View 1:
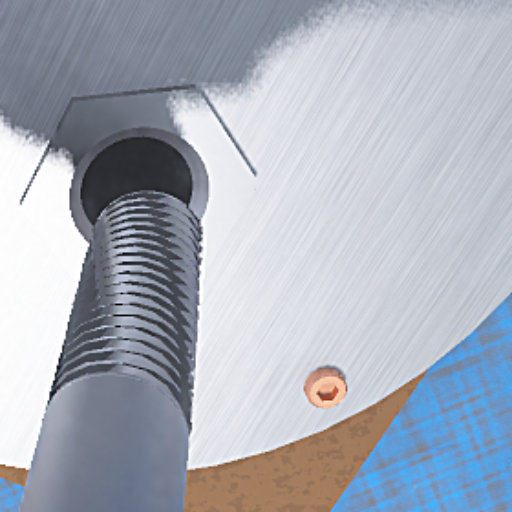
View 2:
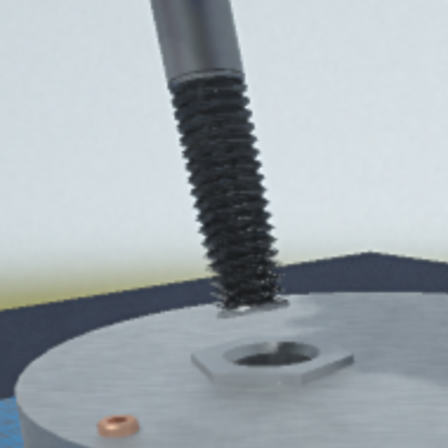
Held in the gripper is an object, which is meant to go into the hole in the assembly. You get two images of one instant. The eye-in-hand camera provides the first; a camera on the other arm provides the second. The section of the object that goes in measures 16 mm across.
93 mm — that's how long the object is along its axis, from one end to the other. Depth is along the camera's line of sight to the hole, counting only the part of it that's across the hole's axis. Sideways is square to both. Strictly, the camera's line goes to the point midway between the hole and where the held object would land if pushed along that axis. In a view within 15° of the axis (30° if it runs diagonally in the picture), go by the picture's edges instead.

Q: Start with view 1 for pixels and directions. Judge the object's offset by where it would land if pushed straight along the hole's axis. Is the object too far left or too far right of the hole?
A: left
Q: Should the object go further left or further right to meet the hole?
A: right
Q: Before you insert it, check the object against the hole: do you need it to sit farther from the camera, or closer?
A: Closer
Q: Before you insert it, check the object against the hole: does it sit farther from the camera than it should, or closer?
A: Farther
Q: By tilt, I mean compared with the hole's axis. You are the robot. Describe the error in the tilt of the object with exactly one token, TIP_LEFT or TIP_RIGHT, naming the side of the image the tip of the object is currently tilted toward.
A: TIP_RIGHT
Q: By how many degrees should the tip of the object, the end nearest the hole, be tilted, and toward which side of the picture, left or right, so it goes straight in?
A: 15° to the left
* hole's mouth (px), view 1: (139,195)
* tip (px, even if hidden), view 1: (148,239)
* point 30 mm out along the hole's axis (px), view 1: (182,278)
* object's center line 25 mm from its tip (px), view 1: (132,330)
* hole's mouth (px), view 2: (272,353)
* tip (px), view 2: (253,312)
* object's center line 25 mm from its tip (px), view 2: (229,191)
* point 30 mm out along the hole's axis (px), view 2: (263,210)
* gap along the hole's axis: 9.1 mm
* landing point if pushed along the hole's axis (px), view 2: (256,355)
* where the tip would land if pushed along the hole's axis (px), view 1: (136,216)
